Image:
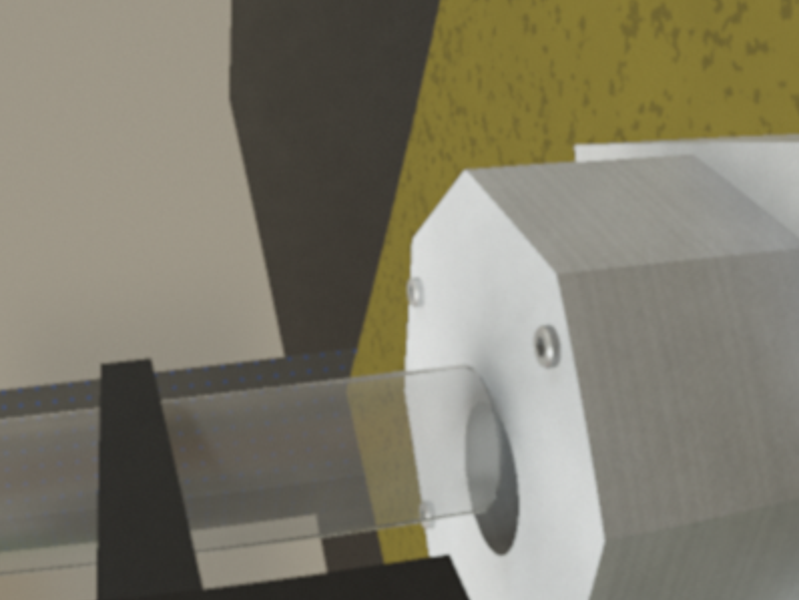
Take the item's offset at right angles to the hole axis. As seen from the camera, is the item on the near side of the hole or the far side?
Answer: near
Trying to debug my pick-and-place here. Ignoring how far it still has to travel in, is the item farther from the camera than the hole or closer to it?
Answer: Closer
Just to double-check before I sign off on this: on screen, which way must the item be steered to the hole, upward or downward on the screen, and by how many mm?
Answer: Downward, 7 mm
